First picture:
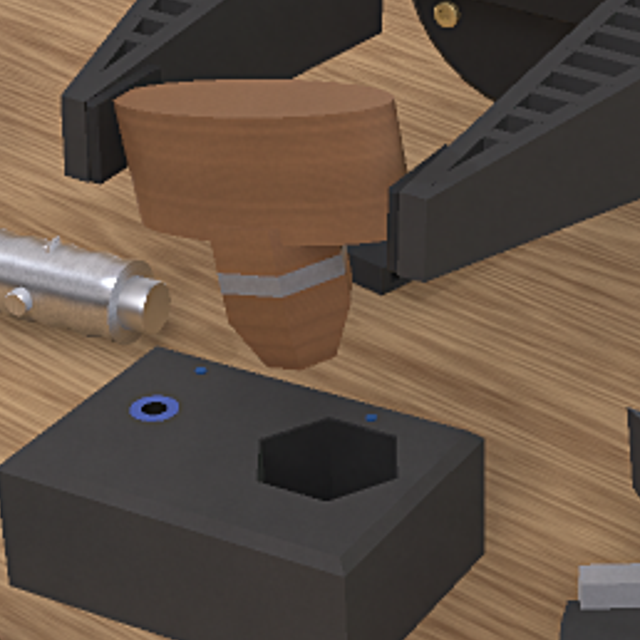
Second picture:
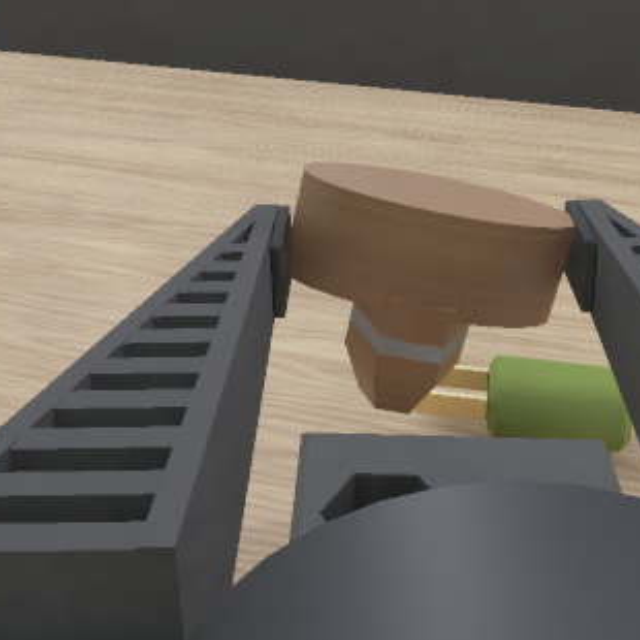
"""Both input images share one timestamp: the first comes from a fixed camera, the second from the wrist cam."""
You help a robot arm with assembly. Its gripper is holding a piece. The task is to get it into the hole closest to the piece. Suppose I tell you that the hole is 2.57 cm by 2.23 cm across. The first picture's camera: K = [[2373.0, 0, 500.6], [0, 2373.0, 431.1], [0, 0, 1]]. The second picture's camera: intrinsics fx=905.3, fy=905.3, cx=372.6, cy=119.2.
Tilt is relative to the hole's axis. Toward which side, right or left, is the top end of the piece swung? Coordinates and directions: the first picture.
left
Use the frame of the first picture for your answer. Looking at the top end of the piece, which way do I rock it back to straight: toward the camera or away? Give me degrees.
Toward the camera, 6°
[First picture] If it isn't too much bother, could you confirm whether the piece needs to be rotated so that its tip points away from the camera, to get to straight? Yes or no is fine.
Yes
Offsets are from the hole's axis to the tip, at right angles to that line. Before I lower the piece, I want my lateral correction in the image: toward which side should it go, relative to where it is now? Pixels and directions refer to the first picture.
The right.
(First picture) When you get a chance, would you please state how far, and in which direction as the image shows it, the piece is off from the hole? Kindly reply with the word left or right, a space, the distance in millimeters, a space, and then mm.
left 3.3 mm
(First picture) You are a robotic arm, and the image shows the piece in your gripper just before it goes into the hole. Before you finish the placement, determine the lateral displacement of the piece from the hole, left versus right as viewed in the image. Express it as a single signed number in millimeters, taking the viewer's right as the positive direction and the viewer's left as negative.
-3.3 mm
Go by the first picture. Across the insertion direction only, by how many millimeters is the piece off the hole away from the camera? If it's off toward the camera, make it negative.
-5.4 mm
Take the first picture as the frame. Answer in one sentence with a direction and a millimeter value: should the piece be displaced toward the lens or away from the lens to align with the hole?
It should be displaced 5.4 mm away from the lens.
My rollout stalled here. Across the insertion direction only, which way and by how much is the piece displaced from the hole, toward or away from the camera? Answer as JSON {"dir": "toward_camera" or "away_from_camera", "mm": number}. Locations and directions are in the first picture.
{"dir": "toward_camera", "mm": 5.4}
